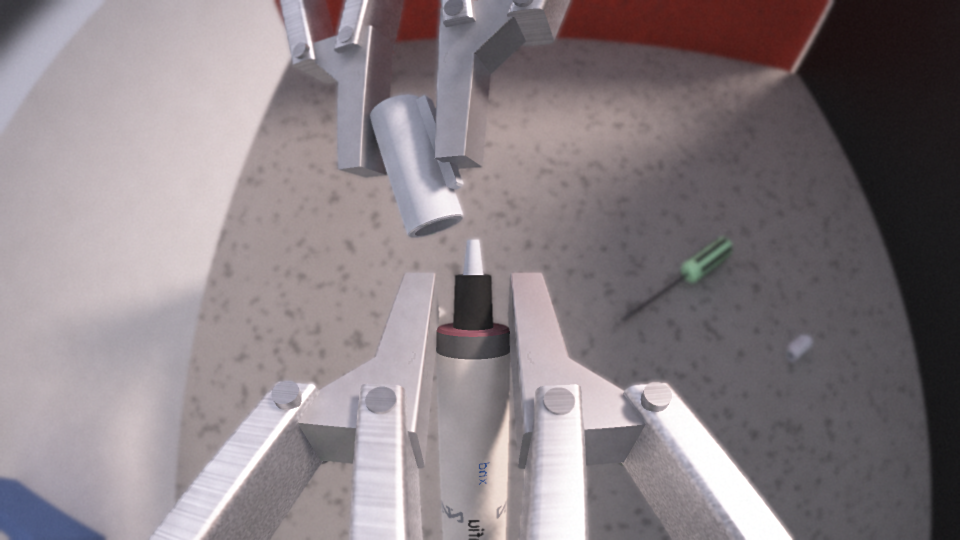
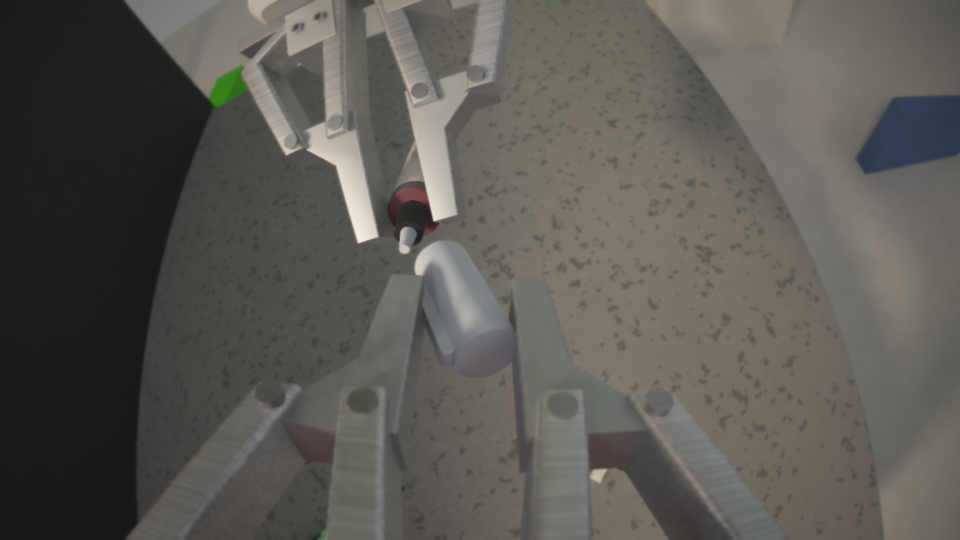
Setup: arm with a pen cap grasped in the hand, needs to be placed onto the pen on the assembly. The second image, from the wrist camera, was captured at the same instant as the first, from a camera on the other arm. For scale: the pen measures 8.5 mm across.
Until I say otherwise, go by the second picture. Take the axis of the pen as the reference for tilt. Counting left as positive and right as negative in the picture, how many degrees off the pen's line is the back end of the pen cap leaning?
-21°
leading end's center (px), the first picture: [436, 227]
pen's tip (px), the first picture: [473, 239]
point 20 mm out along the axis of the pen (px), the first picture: [473, 145]
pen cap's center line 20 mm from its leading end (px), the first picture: [409, 148]
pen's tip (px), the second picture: [404, 249]
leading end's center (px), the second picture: [440, 263]
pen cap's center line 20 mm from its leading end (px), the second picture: [469, 317]
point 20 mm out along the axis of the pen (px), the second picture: [390, 303]
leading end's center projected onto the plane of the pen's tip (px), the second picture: [441, 256]
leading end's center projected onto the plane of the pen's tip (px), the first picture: [436, 240]
